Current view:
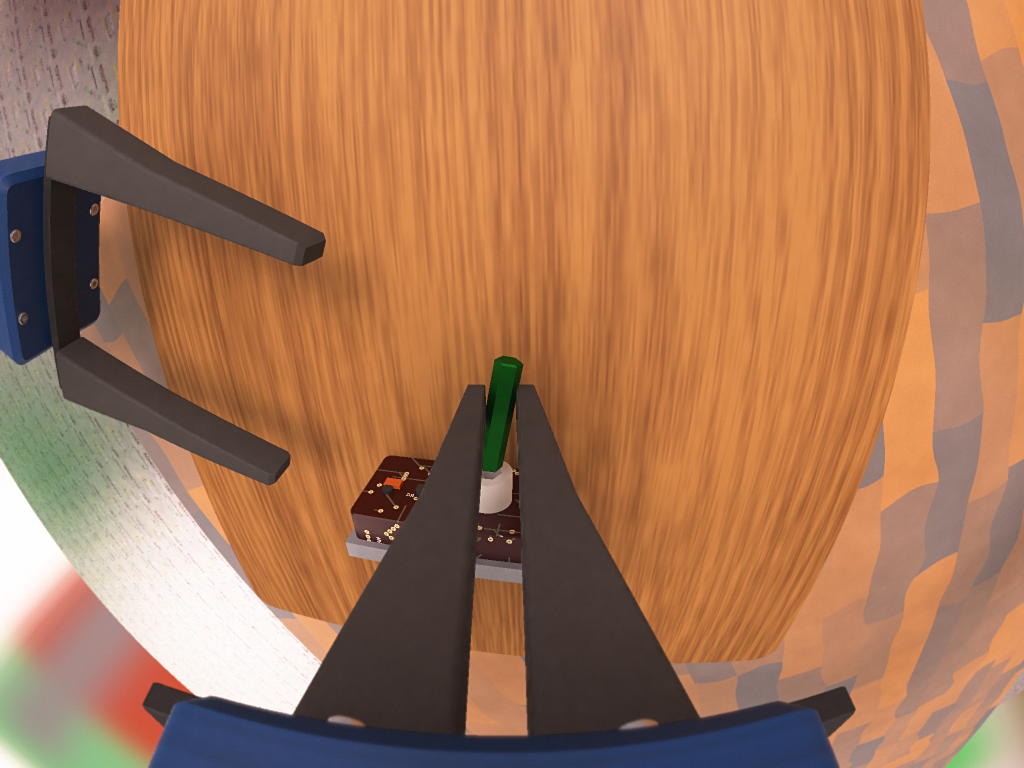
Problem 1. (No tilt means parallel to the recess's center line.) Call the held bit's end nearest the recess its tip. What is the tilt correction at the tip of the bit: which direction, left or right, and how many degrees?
Right, 10°
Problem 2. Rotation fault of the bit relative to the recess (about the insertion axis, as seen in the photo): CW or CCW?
CCW
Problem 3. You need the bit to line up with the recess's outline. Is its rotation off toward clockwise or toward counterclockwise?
It's off toward counterclockwise.
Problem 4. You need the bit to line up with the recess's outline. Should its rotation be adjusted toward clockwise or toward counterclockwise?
It should be adjusted toward clockwise.
